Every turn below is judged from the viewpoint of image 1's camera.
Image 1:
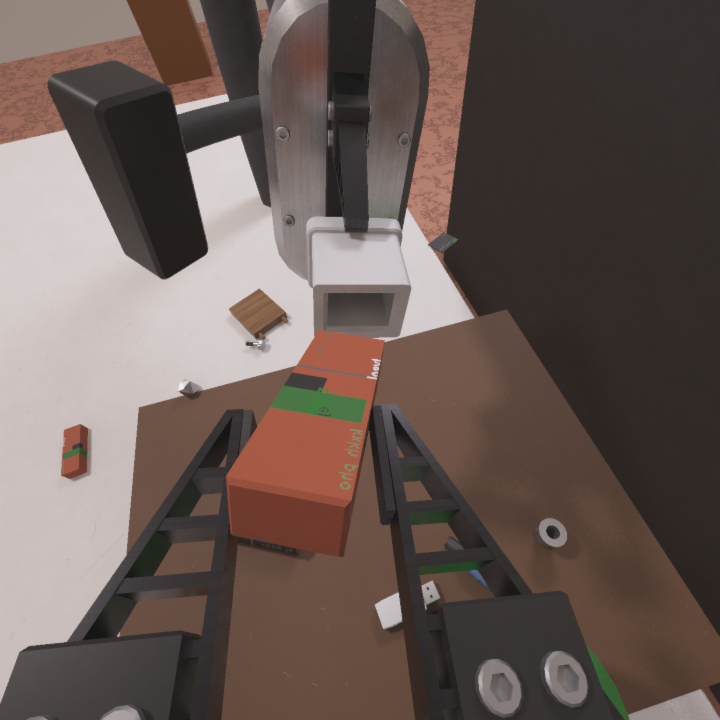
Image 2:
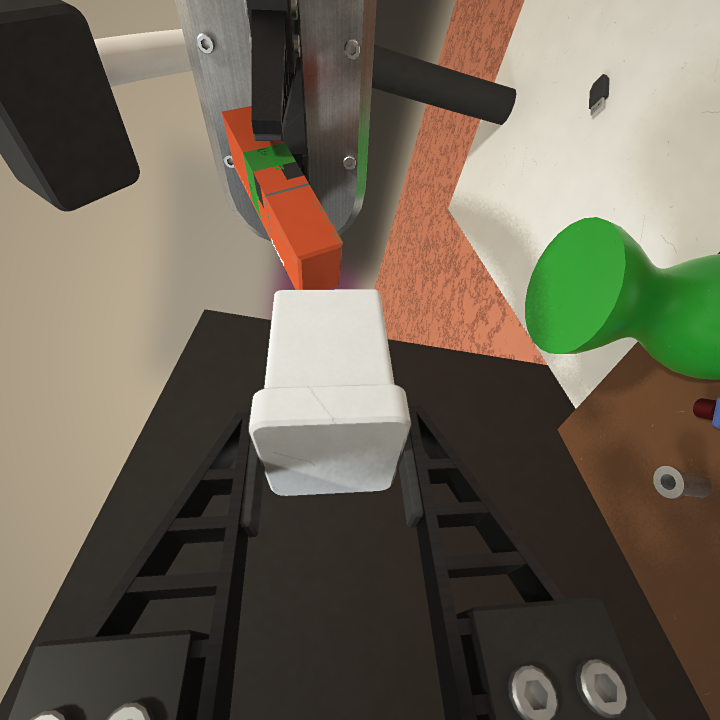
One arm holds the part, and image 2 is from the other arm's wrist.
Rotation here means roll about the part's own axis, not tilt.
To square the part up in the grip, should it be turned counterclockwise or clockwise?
counterclockwise
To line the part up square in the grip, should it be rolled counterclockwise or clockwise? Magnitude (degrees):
counterclockwise, 3.9°
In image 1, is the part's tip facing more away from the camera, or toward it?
away
